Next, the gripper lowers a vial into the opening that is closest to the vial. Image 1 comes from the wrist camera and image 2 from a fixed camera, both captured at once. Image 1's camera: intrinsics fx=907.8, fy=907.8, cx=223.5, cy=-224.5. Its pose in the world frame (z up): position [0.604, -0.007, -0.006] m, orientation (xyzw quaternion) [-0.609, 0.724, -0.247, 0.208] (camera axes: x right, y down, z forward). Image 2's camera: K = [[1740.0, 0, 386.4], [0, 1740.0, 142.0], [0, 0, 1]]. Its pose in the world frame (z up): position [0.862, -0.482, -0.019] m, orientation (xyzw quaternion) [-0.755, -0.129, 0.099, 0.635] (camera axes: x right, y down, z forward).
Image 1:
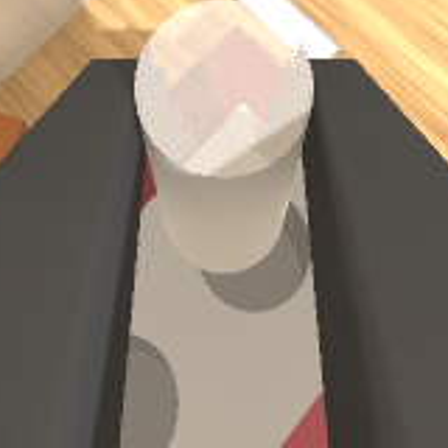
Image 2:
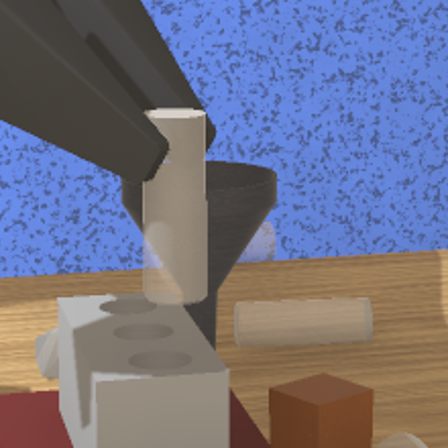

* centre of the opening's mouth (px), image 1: (253, 246)
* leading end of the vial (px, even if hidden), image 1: (224, 206)
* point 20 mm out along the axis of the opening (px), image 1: (256, 220)
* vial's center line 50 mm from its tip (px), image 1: (223, 104)
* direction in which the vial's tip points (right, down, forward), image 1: [0.00, 0.61, 0.79]
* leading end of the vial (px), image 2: (175, 298)
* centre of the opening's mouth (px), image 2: (160, 360)
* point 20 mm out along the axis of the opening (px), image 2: (159, 296)
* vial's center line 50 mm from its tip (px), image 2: (173, 136)
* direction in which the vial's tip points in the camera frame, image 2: [-0.01, 0.99, 0.17]
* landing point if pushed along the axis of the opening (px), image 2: (176, 356)
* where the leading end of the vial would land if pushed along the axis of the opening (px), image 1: (224, 231)

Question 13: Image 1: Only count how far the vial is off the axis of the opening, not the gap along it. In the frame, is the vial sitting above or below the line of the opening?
Above

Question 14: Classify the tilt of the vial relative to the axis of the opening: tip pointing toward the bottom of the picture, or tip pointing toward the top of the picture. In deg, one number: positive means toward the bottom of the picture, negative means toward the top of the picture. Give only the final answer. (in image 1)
0

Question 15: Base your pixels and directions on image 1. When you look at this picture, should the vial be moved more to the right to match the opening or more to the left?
right

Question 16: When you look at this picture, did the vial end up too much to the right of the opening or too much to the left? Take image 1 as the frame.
left
